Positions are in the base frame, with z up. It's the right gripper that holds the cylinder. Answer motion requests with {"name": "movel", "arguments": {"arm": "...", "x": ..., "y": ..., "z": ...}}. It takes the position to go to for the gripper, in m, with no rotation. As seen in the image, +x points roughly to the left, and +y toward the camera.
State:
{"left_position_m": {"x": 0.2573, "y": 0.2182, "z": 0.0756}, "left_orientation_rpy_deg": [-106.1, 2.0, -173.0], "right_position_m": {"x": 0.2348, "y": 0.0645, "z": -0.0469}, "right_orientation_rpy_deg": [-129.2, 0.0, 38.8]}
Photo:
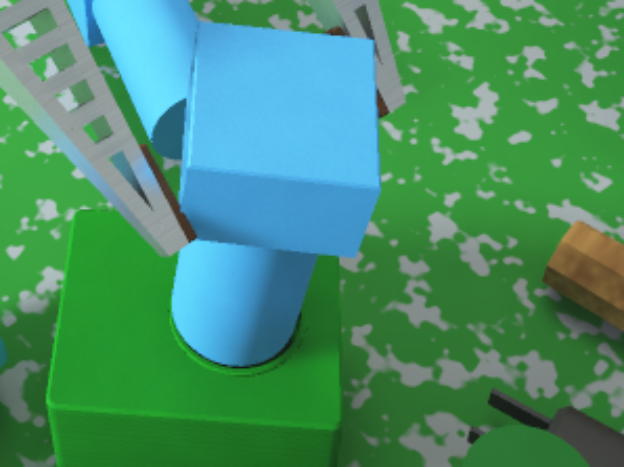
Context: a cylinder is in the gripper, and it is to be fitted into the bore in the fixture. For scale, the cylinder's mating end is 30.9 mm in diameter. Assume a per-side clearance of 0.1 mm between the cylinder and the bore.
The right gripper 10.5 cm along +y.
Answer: {"name": "movel", "arguments": {"arm": "right", "x": 0.2348, "y": 0.1695, "z": -0.0469}}

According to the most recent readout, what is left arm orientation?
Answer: [-106.1, 2.0, -173.0]

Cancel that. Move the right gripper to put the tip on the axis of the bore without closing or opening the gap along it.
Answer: {"name": "movel", "arguments": {"arm": "right", "x": 0.2338, "y": 0.0645, "z": -0.0469}}
